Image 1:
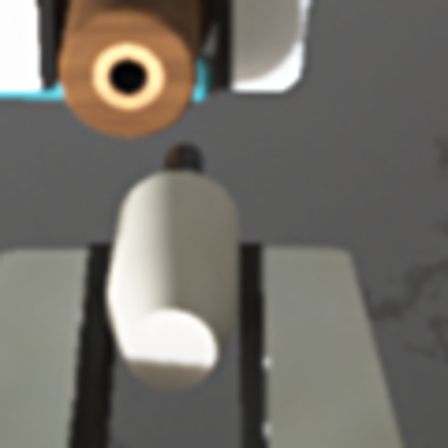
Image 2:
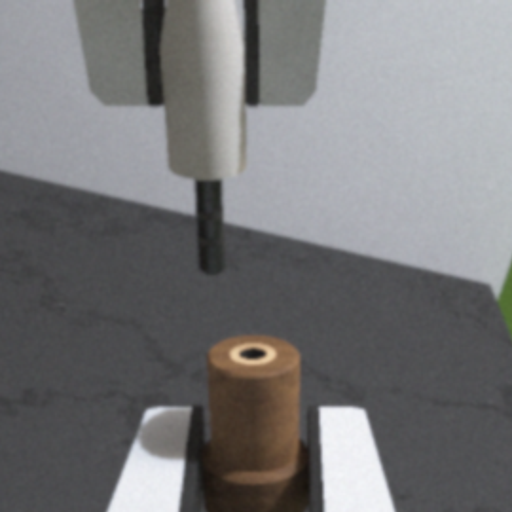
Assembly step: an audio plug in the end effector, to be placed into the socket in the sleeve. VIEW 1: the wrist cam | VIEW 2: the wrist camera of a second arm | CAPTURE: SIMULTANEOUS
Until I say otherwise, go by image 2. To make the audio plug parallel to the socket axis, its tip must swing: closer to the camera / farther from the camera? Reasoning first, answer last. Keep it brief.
If it were straight, the audio plug would be seen about 69° from end-on
It's seen about 65° from end-on
Its rear end leans 69 - 65 = 4° closer to the camera, so its tip points farther from the camera
Answer: Closer

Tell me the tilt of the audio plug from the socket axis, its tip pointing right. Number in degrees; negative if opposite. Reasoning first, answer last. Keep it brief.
Tip at (212, 271)
30 mm back along its center line: (201, 25)
If it were straight, that would be at (201, 21)
The difference has a component of 0.9 px right
At about 8.85 px/mm, that's 0.9 / 8.85 = 0.1 mm
Its rear end leans asin(0.1 / 30) = 0° that way
Answer: 0

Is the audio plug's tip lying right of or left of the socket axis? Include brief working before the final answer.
Tip at (212, 271), socket at (252, 354)
Gap along the axis ≈ 10.6 mm
Pushed straight in, it lands at (215, 343)
Its miss has a component of 37.1 px left
Scale that way ≈ 7.33 px/mm
Offset = 37.1 / 7.33 = 5.1 mm
Answer: Left

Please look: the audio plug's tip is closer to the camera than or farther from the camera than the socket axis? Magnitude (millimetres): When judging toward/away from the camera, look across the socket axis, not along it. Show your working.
Image 2: tip at (212, 271), socket at (252, 354)
Image 1: tip at (184, 159), socket at (128, 76)
Let g be the gap along the axis, d the offset away from image 2's camera, and s the offset to the right in image 2
s ≈ -5.1 mm
In image 2 it looks 11.0 mm out along the axis: 0.9 g + 0.44 d + 0.01 s = 11.0
In image 1 it looks 6.5 mm out along the axis: 0.41 g + 0.9 d + 0.18 s = 6.5
Solving: g = 10.6 mm, d = 3.4 mm
Answer: Farther, 3.4 mm

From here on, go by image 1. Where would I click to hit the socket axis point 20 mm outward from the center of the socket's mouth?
(116, 177)

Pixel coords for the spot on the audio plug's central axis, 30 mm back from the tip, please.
(172, 319)

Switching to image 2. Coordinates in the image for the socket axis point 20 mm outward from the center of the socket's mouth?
(249, 208)

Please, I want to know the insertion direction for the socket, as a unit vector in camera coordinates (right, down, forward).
[0.00, 0.84, 0.54]

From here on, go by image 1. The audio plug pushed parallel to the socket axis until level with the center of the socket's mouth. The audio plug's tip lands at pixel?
(186, 108)

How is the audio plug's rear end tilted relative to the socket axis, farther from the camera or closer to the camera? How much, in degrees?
Closer, 4 deg

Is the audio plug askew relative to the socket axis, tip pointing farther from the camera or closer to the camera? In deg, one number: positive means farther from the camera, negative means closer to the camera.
+4

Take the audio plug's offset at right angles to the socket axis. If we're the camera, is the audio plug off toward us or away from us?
away from us

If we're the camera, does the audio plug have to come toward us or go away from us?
toward us
